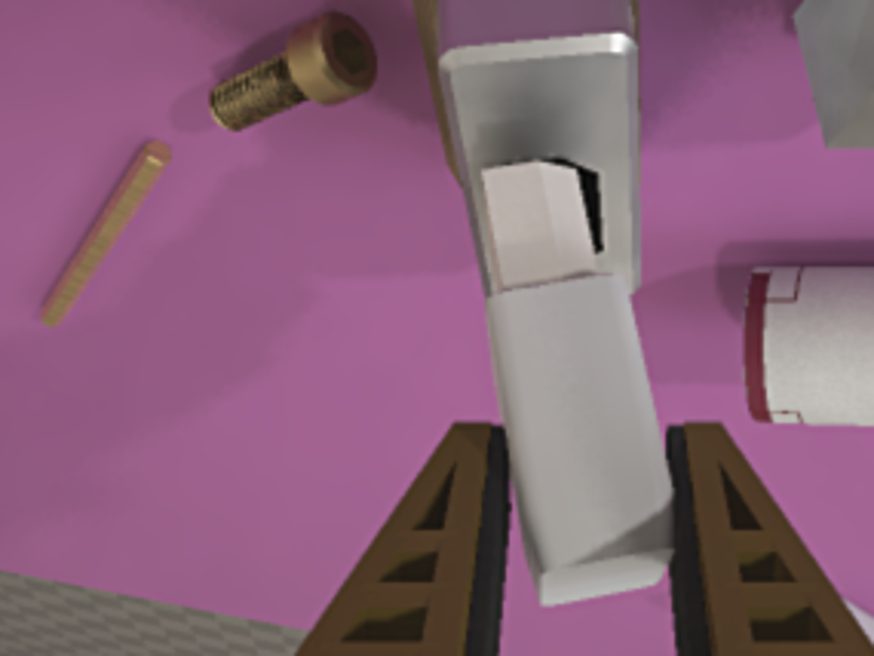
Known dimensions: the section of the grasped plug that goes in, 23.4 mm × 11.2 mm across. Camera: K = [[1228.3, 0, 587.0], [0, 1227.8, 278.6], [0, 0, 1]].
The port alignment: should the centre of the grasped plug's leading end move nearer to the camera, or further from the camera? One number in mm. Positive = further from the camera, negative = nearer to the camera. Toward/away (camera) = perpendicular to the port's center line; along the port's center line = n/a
8.9

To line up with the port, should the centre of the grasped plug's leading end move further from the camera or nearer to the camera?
further

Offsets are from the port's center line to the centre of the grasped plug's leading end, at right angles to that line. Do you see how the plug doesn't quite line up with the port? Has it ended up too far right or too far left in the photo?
It's ended up too far left.

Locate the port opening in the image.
[557, 217]

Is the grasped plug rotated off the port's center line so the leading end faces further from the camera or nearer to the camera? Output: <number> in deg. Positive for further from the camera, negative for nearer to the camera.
-13

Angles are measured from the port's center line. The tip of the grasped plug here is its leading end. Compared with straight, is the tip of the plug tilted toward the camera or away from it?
The tip is tilted 13° toward the camera.

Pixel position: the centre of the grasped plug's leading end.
[529, 205]

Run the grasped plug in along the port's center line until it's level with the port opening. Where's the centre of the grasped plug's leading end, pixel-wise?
[527, 175]

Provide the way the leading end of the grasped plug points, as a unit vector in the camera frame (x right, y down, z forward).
[-0.19, -0.91, 0.37]

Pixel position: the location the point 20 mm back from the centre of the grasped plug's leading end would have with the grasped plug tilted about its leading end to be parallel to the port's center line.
[539, 340]

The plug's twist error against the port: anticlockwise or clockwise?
The twist error is clockwise.

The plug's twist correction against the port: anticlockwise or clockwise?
The twist correction is anticlockwise.

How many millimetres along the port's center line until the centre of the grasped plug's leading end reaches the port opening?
4.9 mm

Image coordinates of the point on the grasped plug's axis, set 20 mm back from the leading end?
[559, 354]

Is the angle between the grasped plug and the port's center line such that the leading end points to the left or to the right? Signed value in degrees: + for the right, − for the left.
-6
